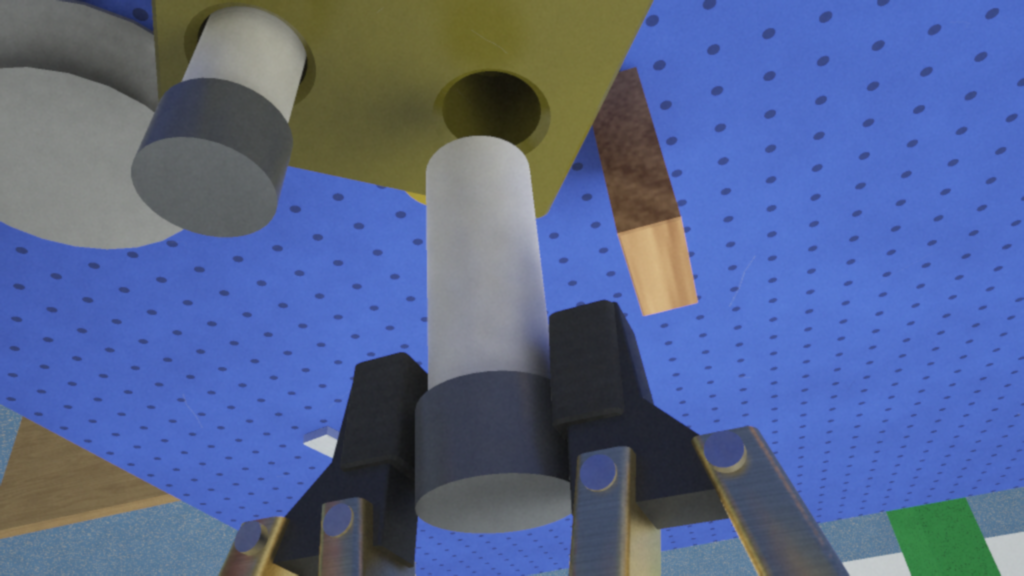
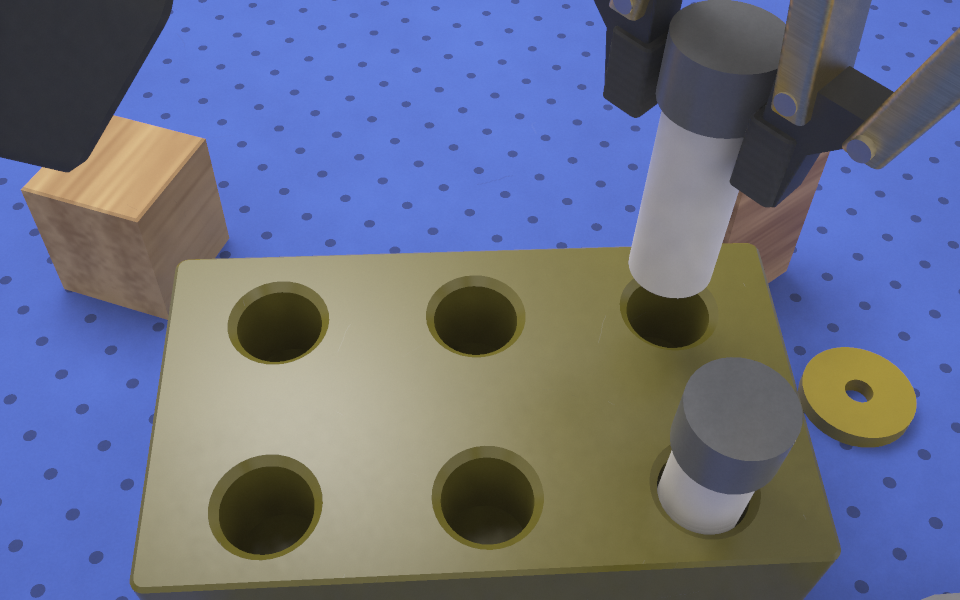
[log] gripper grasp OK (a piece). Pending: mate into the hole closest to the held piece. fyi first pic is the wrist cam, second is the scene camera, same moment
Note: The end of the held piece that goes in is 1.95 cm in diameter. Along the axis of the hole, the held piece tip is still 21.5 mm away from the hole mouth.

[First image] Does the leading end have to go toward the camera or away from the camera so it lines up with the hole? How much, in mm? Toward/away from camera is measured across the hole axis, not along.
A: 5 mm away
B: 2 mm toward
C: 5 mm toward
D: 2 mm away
A
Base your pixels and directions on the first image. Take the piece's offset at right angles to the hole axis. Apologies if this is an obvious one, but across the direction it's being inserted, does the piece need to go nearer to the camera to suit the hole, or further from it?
further
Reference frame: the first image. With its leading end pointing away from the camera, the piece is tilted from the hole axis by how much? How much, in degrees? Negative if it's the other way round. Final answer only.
-2
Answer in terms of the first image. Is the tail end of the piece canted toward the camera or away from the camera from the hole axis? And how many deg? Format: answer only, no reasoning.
away, 2°
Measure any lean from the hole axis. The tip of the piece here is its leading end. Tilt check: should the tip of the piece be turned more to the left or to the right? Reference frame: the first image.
right
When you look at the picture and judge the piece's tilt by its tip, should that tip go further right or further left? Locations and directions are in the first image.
The tip should go further right.
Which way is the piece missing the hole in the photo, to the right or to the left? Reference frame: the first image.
It's missing it to the left.
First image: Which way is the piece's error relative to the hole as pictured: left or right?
Left
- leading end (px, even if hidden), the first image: [477, 170]
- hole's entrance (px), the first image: [491, 118]
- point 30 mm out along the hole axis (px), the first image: [489, 222]
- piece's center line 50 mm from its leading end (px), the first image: [493, 408]
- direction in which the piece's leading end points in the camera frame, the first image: [-0.07, -0.81, 0.58]
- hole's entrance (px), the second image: [669, 308]
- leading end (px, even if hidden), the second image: [669, 269]
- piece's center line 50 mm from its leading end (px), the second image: [714, 99]
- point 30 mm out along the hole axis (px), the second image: [691, 234]
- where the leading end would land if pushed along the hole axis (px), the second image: [654, 321]
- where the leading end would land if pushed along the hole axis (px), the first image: [480, 98]
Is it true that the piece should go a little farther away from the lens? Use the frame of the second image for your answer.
Yes
